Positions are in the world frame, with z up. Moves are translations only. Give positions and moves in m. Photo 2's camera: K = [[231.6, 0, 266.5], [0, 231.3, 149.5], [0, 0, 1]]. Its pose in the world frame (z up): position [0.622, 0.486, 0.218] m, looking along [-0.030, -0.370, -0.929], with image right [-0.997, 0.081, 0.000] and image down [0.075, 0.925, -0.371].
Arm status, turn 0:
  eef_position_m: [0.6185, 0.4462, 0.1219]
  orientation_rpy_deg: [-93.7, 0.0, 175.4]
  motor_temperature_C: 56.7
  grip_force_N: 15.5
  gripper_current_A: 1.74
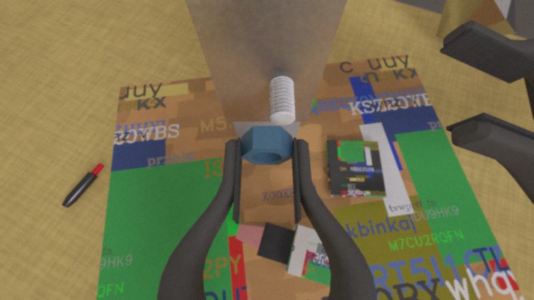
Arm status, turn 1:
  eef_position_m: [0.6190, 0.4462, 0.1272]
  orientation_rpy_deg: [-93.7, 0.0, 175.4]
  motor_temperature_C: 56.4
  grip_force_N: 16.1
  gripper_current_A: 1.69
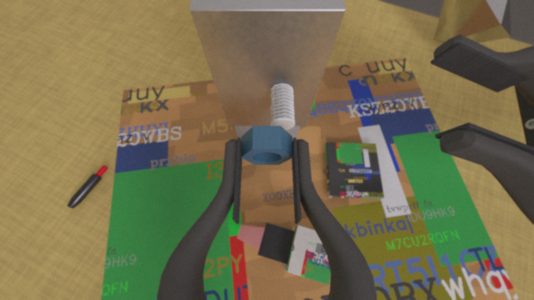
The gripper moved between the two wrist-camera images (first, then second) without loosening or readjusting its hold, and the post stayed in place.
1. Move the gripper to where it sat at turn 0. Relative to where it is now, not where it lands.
[-0.0005, 0.0000, -0.0053]
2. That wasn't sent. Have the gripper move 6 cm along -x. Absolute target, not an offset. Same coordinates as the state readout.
[0.5590, 0.4462, 0.1272]
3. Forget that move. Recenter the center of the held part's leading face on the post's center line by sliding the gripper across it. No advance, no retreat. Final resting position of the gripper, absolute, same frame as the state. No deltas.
[0.6115, 0.4468, 0.1208]
